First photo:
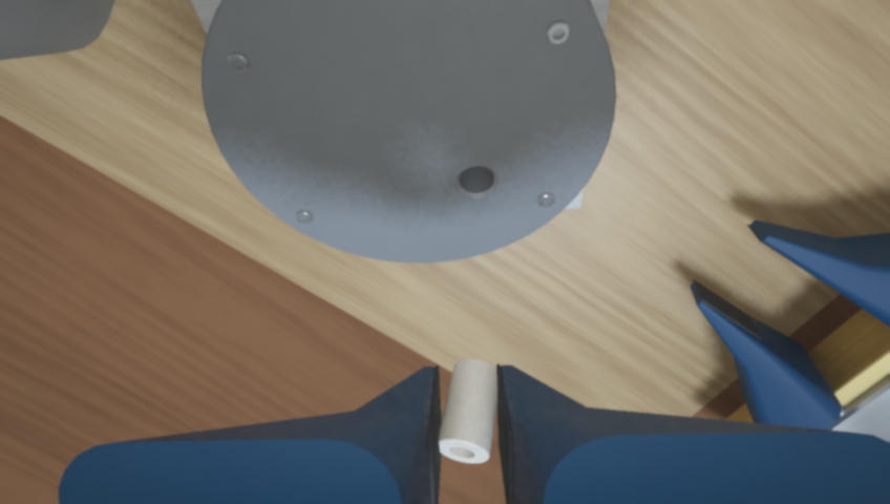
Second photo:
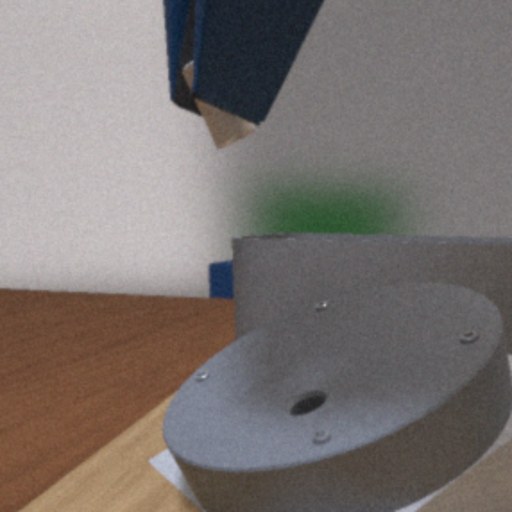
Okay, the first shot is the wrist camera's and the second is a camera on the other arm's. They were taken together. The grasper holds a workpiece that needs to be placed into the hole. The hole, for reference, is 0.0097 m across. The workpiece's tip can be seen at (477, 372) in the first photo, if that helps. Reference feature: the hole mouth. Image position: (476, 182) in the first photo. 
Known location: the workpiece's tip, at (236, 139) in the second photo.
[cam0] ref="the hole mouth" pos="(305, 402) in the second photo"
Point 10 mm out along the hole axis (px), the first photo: (478, 208)
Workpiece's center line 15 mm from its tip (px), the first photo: (462, 452)
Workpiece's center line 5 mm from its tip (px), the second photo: (225, 114)
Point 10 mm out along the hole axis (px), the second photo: (292, 369)
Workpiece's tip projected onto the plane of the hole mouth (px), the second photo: (326, 386)
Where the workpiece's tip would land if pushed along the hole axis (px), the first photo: (468, 160)
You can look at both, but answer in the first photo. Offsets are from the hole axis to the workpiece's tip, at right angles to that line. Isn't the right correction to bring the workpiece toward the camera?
No
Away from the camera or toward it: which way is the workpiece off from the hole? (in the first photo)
toward
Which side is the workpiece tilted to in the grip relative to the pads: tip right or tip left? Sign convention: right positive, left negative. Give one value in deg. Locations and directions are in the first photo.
12
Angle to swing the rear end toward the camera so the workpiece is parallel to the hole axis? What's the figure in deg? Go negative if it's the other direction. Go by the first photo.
-1
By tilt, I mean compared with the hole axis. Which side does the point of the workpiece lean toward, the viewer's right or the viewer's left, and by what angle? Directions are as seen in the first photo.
The viewer's right, 12°
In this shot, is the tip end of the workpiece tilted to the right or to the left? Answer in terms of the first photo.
It's tilted to the right.
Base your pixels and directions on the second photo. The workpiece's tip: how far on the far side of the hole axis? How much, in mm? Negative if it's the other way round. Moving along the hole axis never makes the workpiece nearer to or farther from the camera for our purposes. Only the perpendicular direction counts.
5.0
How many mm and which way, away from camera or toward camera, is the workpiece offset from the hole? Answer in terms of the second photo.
5.0 mm away from the camera.
